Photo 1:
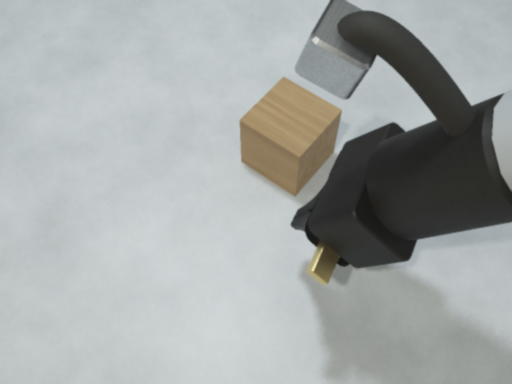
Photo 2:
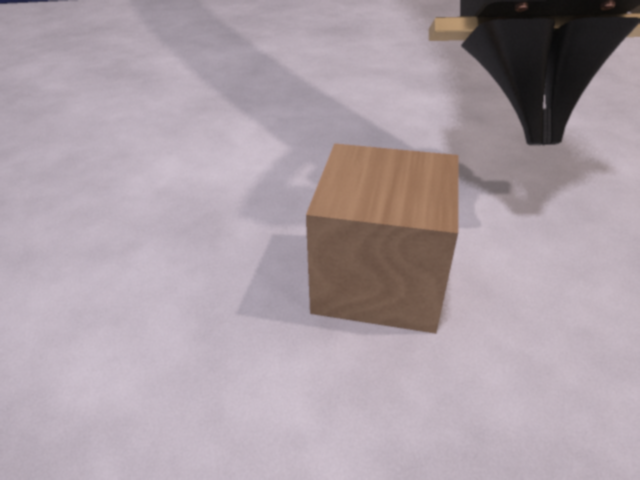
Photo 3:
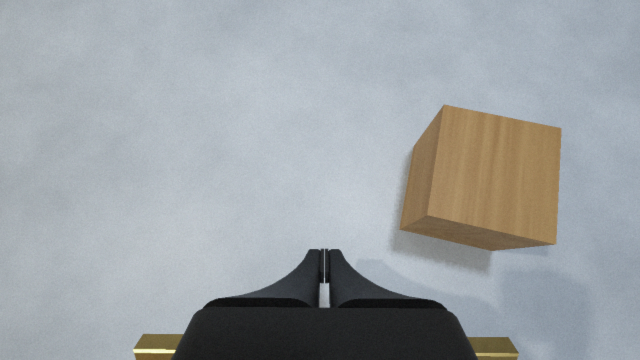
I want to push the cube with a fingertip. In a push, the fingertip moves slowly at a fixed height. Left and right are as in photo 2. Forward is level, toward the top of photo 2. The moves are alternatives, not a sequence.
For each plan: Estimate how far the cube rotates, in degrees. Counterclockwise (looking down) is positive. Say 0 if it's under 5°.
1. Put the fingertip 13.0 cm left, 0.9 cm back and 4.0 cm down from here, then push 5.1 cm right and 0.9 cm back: -30
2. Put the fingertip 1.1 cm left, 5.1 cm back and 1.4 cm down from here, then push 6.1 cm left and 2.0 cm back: -35
